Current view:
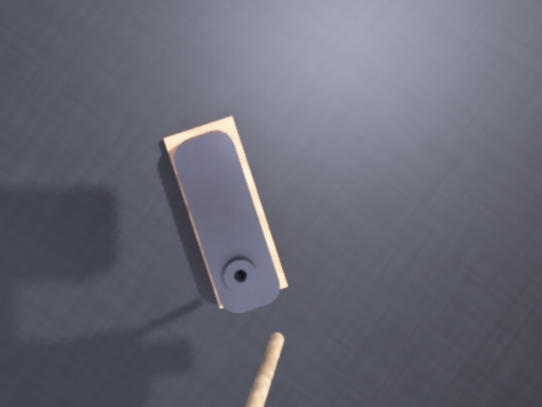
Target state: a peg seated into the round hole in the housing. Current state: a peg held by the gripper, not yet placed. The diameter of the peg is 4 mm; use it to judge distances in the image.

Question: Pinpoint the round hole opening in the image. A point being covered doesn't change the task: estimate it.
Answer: (240,276)
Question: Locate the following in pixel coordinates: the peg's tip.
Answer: (277,338)
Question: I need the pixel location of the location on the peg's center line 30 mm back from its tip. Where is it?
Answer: (255,402)
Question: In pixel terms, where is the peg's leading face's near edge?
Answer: (276,331)
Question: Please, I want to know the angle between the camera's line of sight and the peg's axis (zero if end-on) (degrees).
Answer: 31°
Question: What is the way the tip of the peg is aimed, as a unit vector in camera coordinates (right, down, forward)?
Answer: [0.31, -0.07, 0.95]
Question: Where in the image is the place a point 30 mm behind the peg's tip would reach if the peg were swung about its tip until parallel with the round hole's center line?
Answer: (295,401)
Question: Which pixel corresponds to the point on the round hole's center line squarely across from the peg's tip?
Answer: (248,329)
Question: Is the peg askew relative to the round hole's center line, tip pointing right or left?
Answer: right
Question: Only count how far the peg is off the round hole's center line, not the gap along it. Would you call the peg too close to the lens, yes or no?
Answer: No
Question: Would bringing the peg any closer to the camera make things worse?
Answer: No
